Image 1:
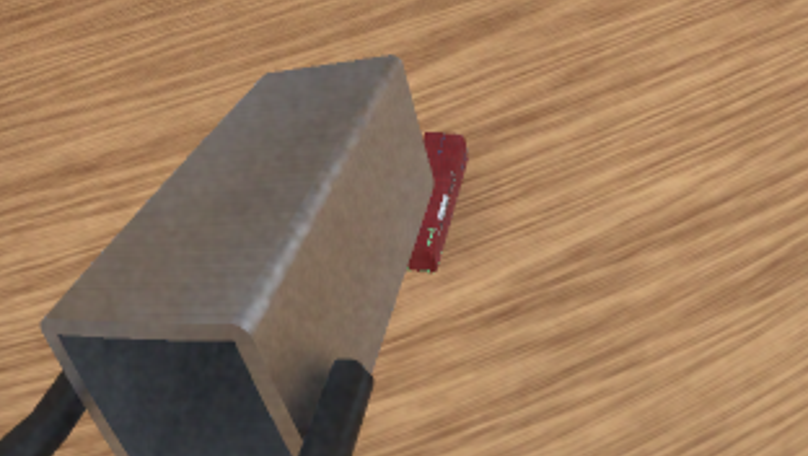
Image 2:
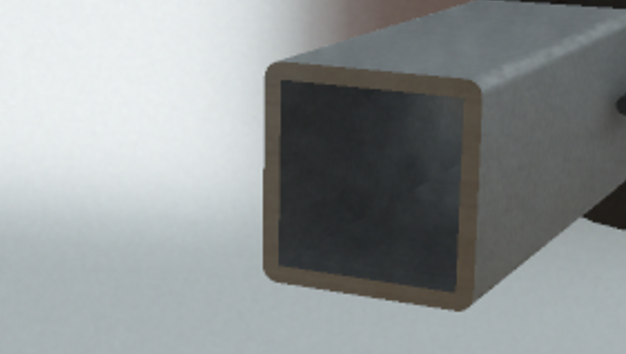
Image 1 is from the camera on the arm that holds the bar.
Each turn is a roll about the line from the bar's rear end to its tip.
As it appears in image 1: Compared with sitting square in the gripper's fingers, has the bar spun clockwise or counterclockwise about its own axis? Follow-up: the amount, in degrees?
counterclockwise, 7.2 degrees
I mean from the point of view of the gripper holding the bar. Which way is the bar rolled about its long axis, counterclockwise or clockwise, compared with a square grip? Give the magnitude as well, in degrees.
counterclockwise, 7.2 degrees
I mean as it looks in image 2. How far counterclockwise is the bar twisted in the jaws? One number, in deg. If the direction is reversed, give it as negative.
-7.2
